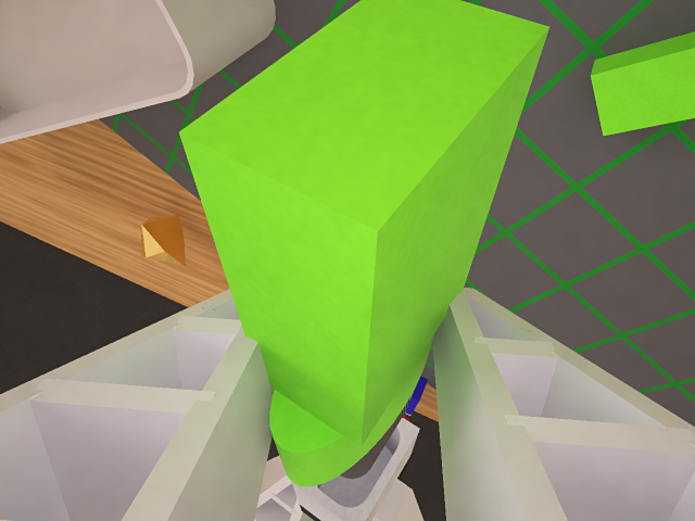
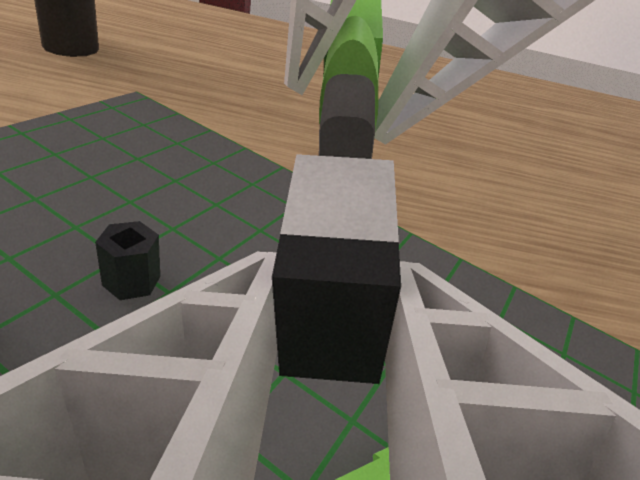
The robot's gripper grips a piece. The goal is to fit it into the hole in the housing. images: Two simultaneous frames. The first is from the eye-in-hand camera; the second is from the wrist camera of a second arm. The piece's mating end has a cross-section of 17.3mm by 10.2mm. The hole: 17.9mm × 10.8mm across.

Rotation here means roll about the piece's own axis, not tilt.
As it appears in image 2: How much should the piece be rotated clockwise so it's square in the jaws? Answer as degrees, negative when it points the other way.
+30
